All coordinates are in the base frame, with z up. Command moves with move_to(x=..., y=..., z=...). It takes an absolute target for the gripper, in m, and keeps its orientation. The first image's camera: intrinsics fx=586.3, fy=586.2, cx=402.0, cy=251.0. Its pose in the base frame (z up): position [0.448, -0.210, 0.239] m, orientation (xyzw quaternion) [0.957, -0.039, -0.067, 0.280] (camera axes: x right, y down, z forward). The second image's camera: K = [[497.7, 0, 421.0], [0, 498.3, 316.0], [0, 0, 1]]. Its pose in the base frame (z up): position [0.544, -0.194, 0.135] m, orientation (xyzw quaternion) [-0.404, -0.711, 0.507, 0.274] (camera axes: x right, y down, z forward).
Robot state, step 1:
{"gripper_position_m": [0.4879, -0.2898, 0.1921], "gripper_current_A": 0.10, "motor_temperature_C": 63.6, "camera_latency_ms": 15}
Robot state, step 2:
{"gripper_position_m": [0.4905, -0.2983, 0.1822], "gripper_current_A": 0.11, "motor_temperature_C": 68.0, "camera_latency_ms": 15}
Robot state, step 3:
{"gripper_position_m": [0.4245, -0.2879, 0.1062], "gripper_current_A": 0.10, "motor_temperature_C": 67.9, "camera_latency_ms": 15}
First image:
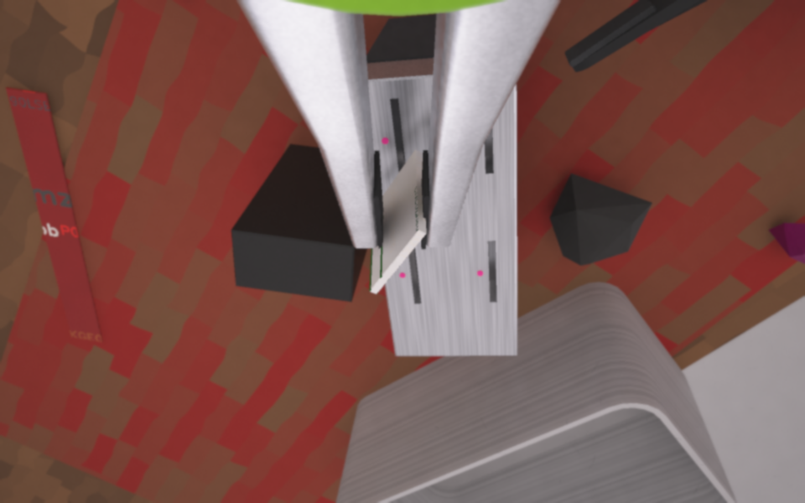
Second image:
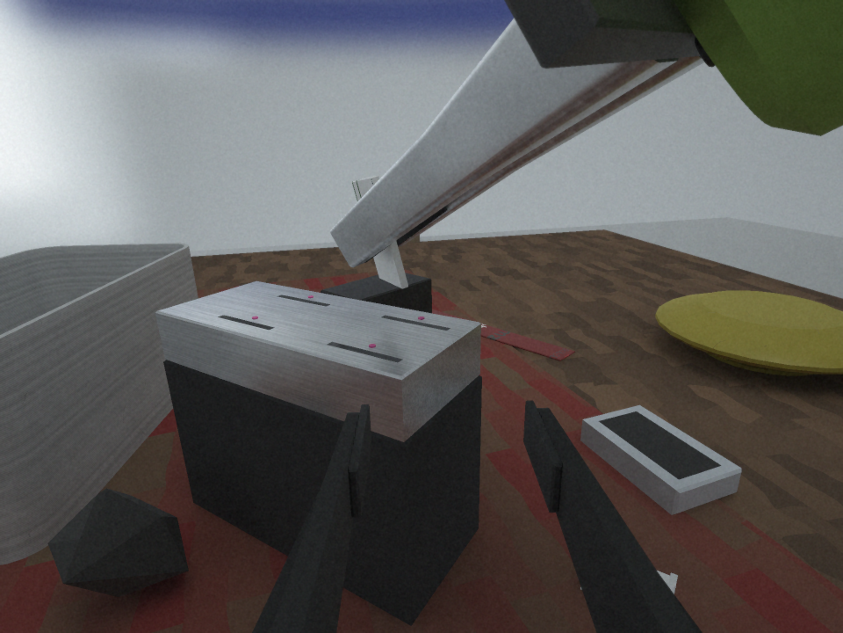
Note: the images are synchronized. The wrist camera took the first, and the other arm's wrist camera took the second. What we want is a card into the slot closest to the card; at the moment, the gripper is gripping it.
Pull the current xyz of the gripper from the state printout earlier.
[0.4245, -0.2879, 0.1062]
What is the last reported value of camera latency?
15 ms
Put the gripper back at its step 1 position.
move_to(x=0.4879, y=-0.2898, z=0.1921)
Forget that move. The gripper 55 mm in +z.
move_to(x=0.4245, y=-0.2879, z=0.1612)
